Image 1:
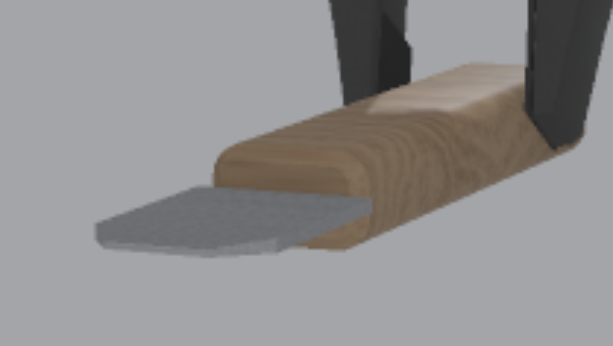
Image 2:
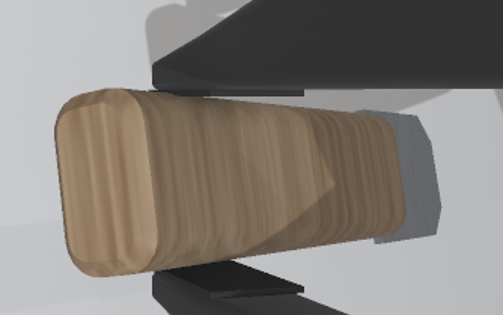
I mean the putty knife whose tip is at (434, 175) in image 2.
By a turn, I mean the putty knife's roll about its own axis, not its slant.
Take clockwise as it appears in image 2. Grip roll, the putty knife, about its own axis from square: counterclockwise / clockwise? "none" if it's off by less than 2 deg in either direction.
counterclockwise
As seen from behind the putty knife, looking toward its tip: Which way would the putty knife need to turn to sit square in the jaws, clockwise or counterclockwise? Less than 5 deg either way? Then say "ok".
clockwise
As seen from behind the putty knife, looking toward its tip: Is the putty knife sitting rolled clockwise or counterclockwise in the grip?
counterclockwise
